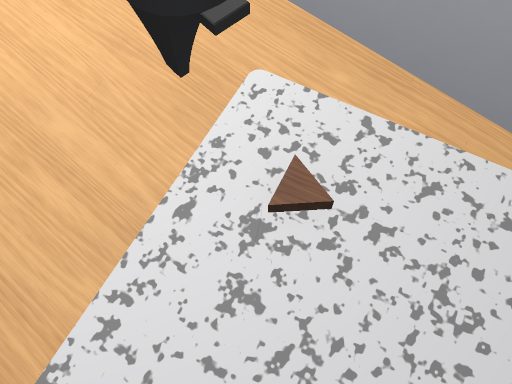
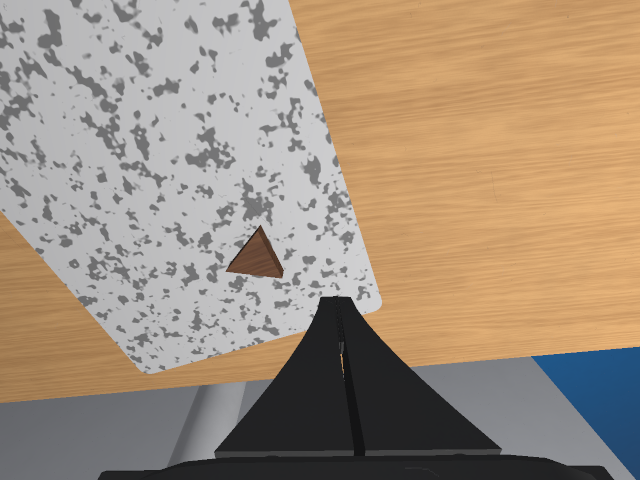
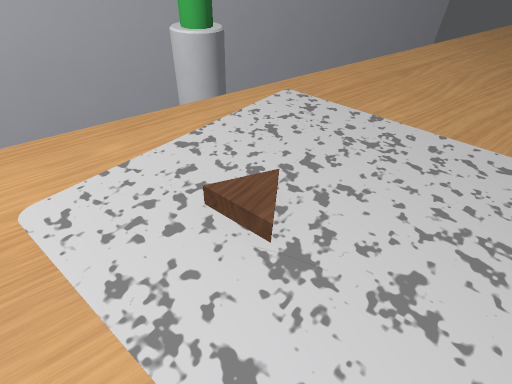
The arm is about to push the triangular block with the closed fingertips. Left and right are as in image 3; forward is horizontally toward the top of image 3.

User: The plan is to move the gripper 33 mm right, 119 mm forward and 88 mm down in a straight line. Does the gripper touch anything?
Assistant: No.
